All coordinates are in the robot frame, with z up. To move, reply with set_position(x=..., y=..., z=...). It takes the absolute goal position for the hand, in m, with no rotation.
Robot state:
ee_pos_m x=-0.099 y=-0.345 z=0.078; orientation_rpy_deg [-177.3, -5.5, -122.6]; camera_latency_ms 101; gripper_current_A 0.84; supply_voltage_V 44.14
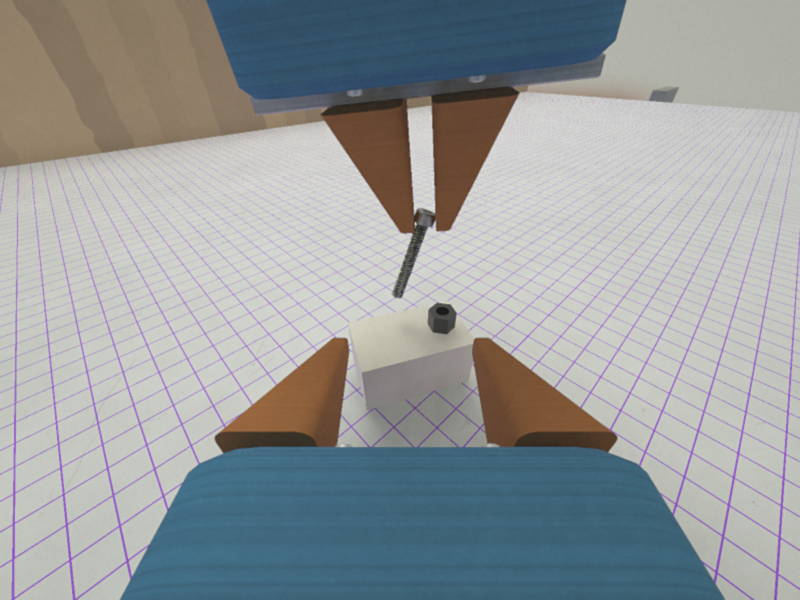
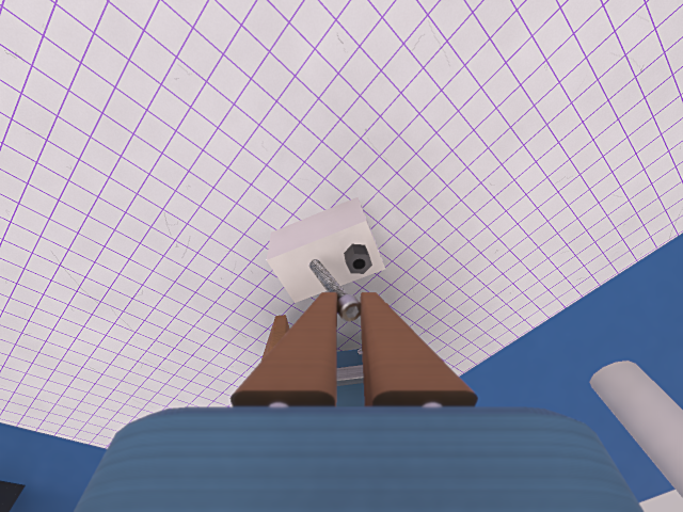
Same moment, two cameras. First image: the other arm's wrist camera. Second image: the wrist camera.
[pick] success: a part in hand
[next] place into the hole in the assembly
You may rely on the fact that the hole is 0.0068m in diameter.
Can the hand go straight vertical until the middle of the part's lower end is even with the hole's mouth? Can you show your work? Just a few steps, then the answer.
Now at x=-0.099 y=-0.345 z=0.078
Move by x=0.000 y=0.000 z=-0.005
x: -0.099 + 0.000 = -0.099
y: -0.345 + 0.000 = -0.345
z: 0.078 - 0.005 = 0.073
Answer: set_position(x=-0.099, y=-0.345, z=0.073)
